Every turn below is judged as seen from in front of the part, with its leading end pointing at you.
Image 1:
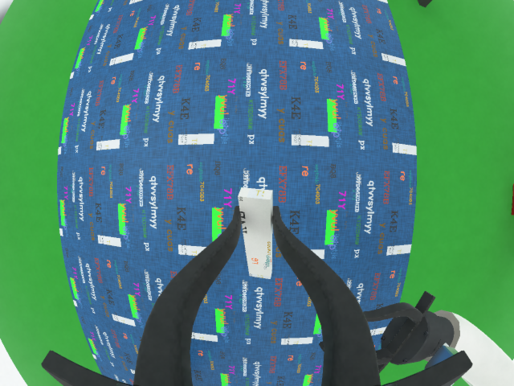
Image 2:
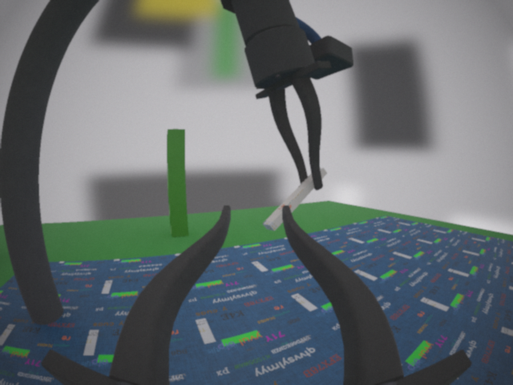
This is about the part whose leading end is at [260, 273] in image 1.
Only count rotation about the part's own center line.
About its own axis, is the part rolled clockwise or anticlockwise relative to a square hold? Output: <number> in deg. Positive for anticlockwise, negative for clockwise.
12
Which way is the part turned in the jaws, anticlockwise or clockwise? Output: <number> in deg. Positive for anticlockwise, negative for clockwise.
12
